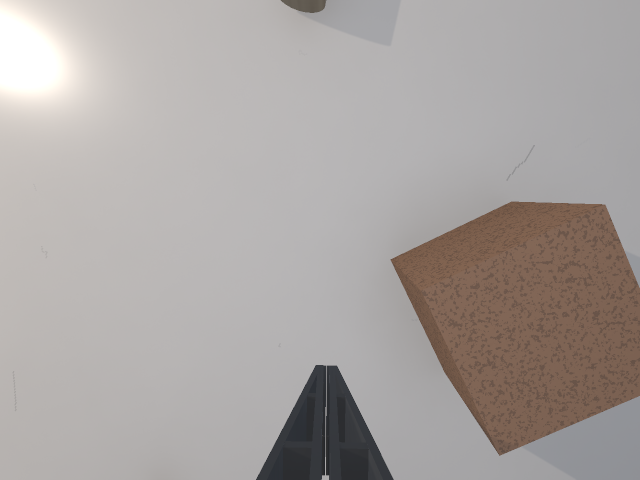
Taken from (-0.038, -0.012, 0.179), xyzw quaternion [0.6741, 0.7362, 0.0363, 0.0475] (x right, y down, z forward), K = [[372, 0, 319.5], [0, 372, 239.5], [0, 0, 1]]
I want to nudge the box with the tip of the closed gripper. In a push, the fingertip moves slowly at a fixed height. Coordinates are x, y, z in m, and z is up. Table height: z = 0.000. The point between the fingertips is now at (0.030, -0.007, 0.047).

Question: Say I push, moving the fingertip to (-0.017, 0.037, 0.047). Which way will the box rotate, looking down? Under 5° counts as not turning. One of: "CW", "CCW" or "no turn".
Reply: CW

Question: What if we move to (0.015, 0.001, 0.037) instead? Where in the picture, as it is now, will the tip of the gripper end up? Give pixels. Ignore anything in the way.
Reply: (350, 331)

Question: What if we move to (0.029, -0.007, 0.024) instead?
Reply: (326, 351)

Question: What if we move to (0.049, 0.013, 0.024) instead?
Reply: (368, 398)

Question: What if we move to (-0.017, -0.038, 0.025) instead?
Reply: (263, 241)

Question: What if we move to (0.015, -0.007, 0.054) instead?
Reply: (328, 348)

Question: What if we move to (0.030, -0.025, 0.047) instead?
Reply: (277, 375)

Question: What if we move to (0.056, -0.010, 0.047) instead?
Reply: (311, 442)
